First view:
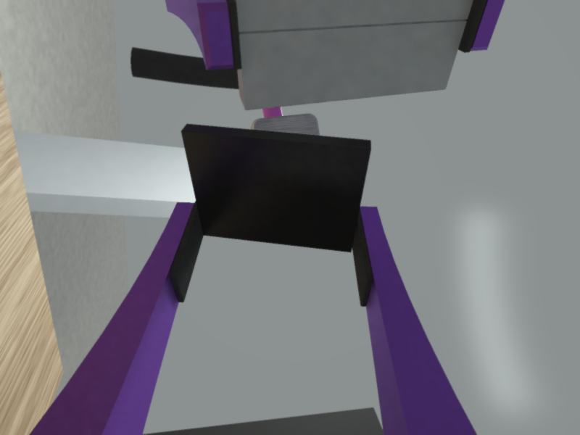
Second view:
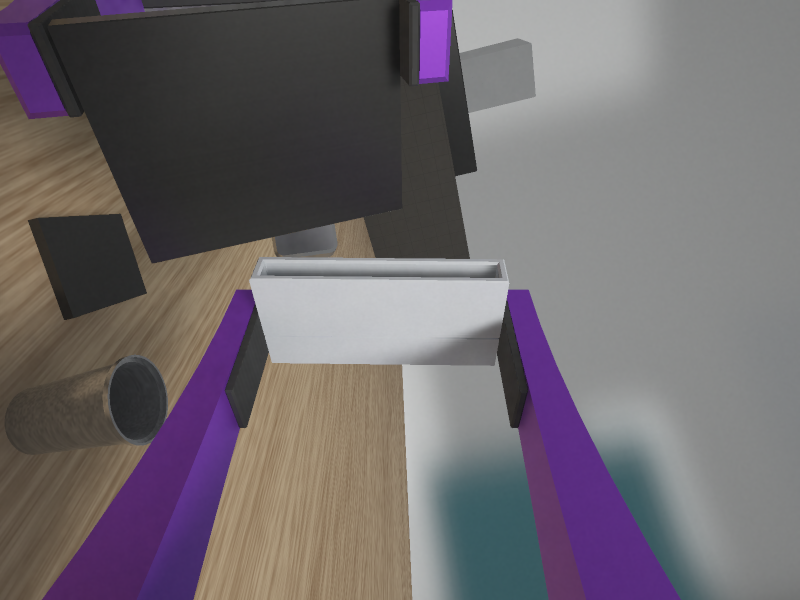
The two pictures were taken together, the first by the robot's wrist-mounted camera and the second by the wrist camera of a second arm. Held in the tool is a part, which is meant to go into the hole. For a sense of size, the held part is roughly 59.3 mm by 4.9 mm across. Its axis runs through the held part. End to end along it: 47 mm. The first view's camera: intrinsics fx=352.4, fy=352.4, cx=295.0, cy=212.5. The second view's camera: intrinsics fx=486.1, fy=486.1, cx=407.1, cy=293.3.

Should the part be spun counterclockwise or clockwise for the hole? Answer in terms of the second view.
Clockwise
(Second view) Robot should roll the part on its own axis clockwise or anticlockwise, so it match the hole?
clockwise
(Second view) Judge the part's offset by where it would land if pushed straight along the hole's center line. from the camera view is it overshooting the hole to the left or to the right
to the left
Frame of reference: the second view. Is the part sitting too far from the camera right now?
Yes
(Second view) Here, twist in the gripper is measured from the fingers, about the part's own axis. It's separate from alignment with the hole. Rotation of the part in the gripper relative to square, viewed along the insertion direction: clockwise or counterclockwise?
Counterclockwise
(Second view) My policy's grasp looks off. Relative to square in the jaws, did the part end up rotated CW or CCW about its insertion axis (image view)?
CCW
